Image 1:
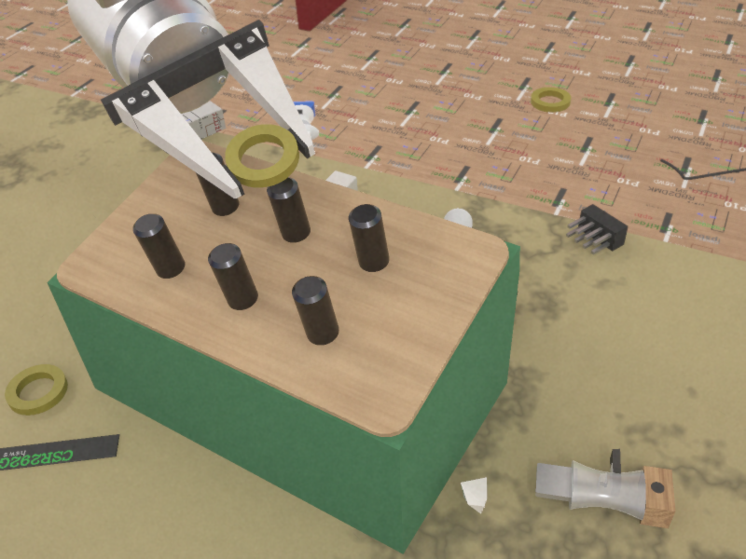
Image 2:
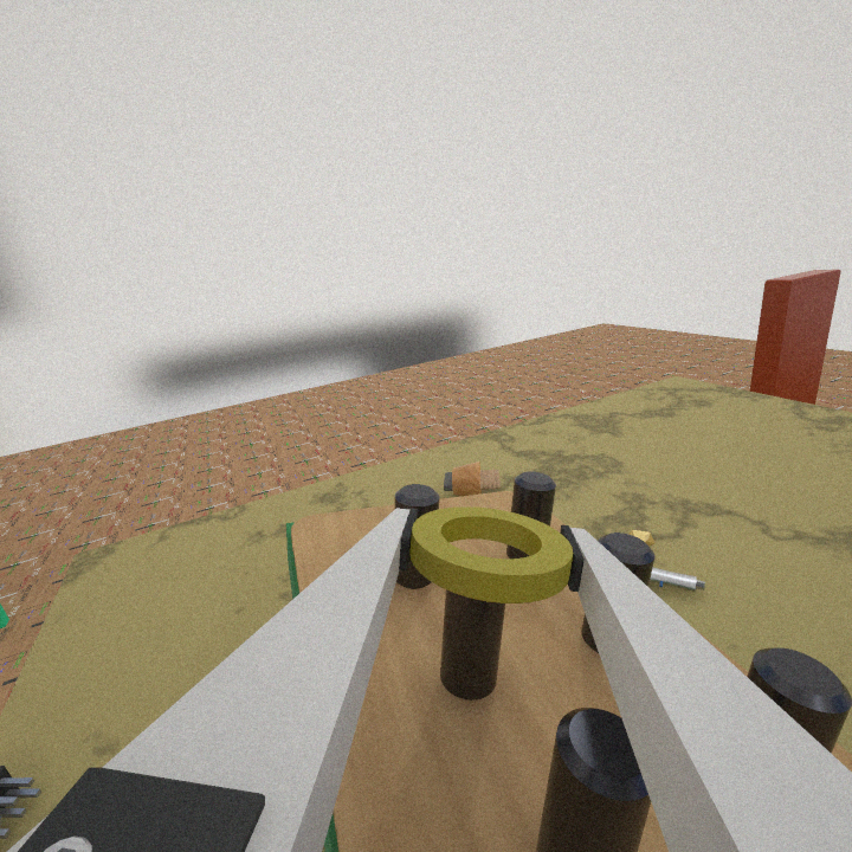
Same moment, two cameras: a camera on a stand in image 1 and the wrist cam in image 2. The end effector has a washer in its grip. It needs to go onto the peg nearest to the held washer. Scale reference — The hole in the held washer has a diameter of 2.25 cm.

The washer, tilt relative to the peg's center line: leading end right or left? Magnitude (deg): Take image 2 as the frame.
1° left

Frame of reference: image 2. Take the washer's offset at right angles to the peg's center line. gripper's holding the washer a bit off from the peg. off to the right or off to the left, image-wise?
to the right

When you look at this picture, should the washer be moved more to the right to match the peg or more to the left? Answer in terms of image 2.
left
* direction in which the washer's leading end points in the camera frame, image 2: [-0.09, 0.98, 0.18]
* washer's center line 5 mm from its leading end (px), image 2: (490, 539)

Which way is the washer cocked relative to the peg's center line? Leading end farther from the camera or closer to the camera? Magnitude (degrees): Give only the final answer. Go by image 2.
7° closer
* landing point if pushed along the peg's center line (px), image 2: (483, 599)
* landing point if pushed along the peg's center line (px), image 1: (268, 175)
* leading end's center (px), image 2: (487, 560)
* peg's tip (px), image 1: (281, 185)

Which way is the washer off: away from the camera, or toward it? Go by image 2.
toward

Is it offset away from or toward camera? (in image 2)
Toward
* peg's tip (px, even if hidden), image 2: (477, 570)
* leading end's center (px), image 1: (263, 159)
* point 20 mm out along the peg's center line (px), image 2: (484, 500)
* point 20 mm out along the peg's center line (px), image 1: (271, 155)
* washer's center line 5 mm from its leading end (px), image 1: (261, 152)

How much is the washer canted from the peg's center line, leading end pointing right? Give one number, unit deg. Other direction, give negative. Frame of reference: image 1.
0
